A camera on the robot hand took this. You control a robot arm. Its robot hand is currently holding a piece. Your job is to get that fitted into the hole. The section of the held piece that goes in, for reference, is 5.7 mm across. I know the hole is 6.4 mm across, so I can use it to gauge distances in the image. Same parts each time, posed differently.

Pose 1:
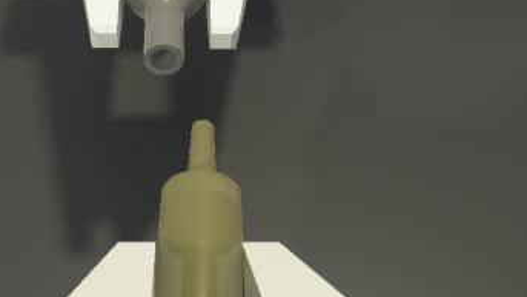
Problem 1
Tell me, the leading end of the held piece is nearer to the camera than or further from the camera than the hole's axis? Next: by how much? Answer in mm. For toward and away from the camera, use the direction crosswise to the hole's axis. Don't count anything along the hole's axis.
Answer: Nearer, 0.1 mm
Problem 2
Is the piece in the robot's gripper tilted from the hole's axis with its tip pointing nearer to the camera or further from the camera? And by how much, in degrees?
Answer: Further, 0.8°
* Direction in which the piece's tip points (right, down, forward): [0.03, -0.69, 0.72]

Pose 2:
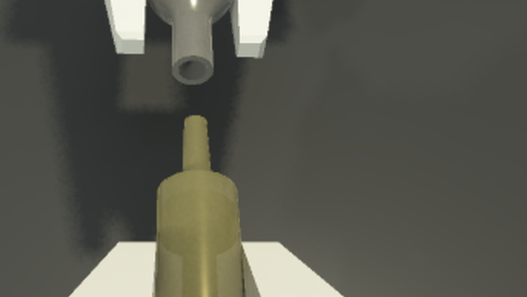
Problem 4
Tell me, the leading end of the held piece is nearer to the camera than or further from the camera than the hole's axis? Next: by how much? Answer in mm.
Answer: Nearer, 2.3 mm
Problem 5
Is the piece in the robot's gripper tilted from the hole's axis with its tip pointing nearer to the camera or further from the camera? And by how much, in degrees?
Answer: 0.0°
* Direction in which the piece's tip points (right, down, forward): [-0.02, -0.73, 0.68]

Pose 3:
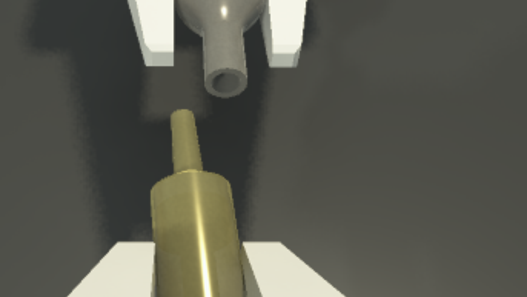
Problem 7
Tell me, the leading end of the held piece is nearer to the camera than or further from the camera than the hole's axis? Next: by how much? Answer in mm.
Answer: Nearer, 3.5 mm
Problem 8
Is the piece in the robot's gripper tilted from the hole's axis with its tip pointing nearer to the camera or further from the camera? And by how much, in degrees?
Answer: Nearer, 5.4°
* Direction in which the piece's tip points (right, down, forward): [-0.10, -0.79, 0.61]

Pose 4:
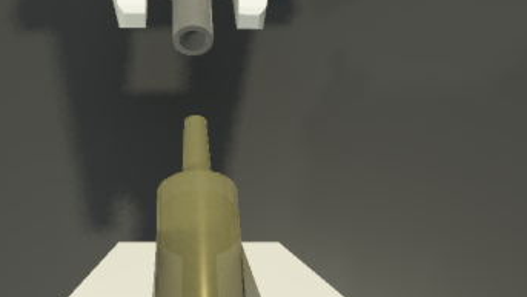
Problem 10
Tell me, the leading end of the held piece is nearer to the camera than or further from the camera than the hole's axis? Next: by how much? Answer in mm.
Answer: 0.0 mm
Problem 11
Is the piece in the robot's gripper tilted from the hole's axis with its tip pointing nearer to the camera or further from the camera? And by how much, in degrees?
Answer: 0.0°
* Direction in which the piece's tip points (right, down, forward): [-0.02, -0.73, 0.68]

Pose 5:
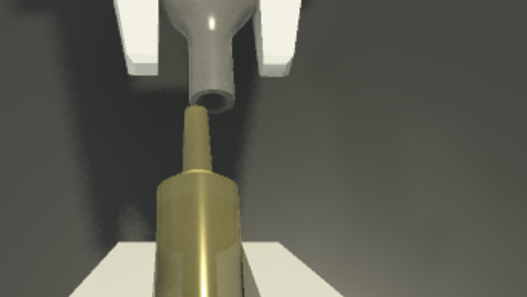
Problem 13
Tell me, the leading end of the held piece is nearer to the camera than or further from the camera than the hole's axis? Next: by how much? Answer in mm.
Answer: Nearer, 2.1 mm
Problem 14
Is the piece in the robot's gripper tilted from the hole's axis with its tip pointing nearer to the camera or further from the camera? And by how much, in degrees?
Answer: 0.0°
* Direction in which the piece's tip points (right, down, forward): [-0.01, -0.82, 0.57]

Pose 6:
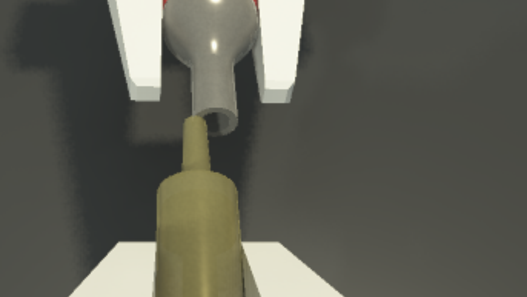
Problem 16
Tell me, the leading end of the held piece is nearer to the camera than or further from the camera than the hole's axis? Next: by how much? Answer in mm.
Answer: Nearer, 0.2 mm
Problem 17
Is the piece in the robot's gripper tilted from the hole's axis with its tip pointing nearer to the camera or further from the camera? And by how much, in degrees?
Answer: Further, 0.4°
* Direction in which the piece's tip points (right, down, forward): [-0.02, -0.73, 0.68]

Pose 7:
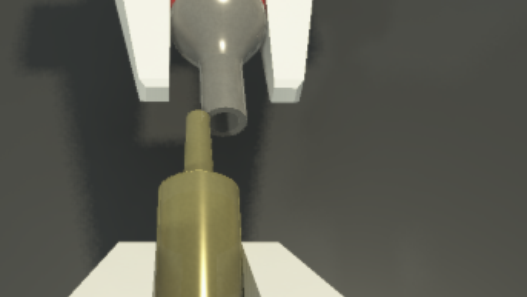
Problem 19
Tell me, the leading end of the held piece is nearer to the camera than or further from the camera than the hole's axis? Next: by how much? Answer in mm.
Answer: Nearer, 2.5 mm
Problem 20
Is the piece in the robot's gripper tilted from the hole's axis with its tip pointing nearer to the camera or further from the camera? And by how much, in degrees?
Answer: Nearer, 4.1°
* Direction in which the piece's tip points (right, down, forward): [0.00, -0.78, 0.62]

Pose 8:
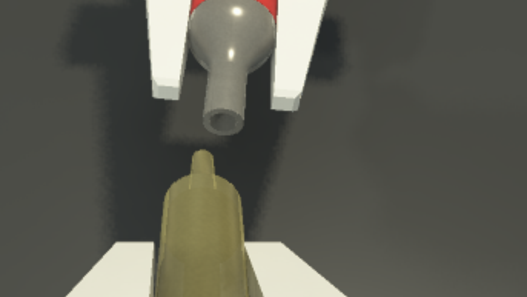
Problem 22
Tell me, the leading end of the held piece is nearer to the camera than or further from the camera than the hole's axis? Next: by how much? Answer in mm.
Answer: Nearer, 0.1 mm
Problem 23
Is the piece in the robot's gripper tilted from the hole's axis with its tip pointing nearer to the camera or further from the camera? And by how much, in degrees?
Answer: Further, 21.5°
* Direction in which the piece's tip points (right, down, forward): [0.02, -0.43, 0.90]
